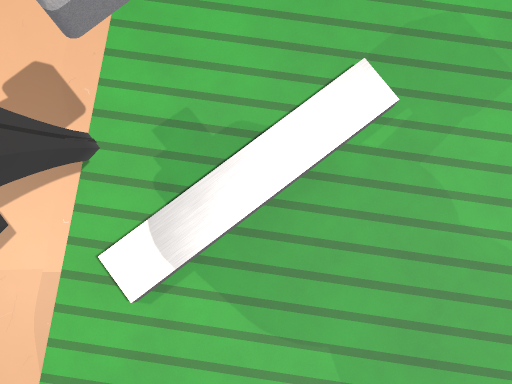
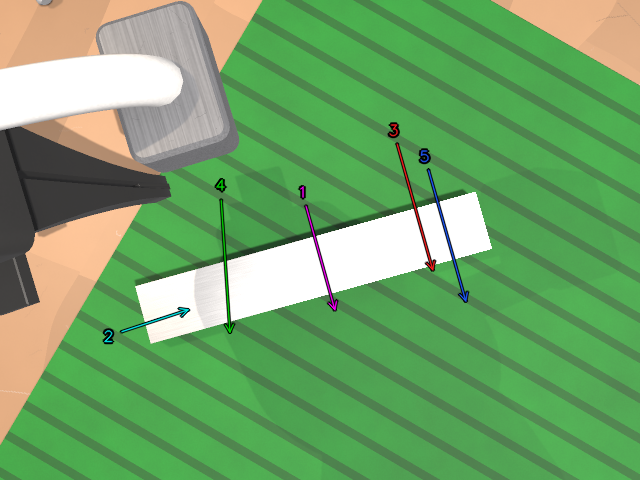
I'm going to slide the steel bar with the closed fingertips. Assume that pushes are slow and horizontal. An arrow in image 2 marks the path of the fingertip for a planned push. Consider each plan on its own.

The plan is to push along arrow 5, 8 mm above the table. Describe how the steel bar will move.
It slides, and turns clockwise by about 30° (seen from above).

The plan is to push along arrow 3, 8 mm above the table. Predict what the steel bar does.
It slides, and turns clockwise by about 20° (seen from above).
